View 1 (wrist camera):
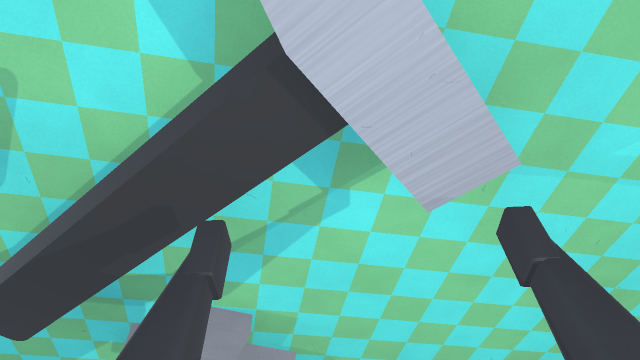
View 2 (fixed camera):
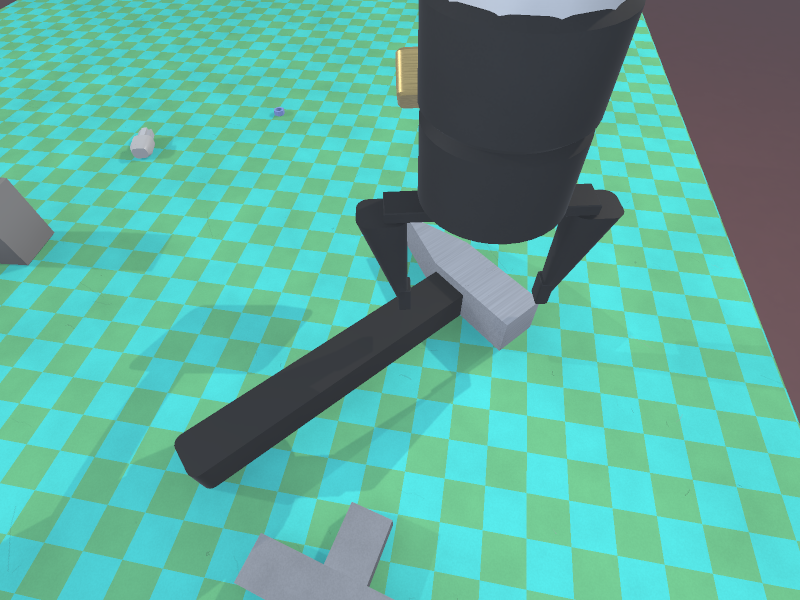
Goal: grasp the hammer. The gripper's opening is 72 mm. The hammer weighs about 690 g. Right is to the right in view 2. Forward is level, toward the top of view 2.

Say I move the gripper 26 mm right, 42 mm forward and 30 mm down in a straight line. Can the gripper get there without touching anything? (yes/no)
no
